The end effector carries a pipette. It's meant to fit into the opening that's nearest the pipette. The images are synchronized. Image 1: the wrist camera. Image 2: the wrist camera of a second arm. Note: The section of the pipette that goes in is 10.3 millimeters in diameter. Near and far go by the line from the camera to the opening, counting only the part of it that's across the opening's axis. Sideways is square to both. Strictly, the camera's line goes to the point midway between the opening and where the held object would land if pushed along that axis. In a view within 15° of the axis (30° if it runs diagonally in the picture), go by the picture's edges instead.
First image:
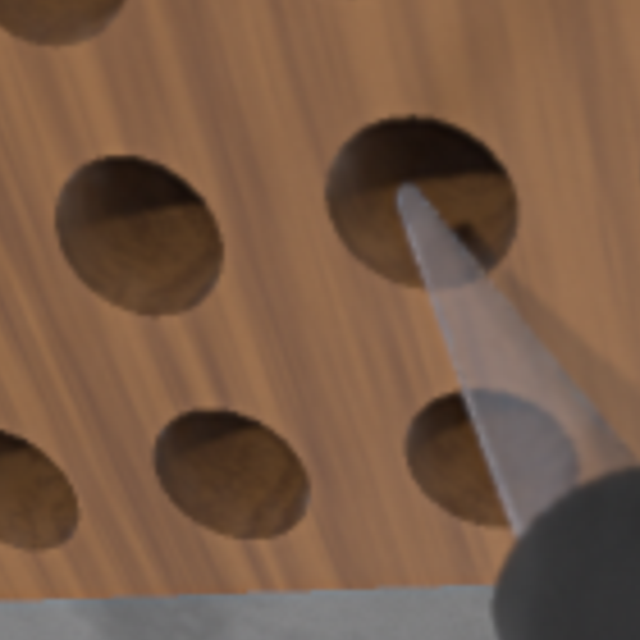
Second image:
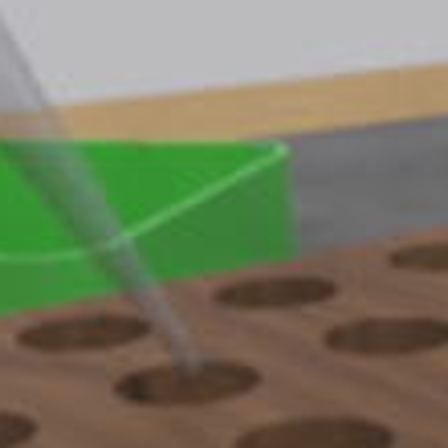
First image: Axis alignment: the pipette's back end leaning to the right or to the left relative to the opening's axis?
Right
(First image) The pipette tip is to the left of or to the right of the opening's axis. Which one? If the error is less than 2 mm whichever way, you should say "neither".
neither
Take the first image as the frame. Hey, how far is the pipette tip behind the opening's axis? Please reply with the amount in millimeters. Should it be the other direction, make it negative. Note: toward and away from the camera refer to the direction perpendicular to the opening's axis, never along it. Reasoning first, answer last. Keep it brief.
The first image: tip at (408, 196), opening at (420, 205)
The second image: tip at (194, 369), opening at (187, 382)
Let g be the gap along the axis, d the offset away from the first image's camera, and s the offset to the right in the first image
s ≈ -1.4 mm
In the first image it looks -0.2 mm out along the axis: 0.56 g + 0.83 d + 0.01 s = -0.2
In the second image it looks 1.5 mm out along the axis: 0.96 g + 0.28 d + 0.06 s = 1.5
Solving: g = 2.1 mm, d = -1.7 mm
Final answer: -1.7
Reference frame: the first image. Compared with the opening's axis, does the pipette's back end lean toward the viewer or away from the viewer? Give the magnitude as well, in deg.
18° toward
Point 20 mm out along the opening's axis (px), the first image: (357, 333)
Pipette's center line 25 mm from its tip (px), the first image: (483, 332)
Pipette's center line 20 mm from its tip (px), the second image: (102, 236)
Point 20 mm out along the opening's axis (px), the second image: (169, 217)
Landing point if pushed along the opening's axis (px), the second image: (196, 386)
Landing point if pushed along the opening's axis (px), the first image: (414, 183)
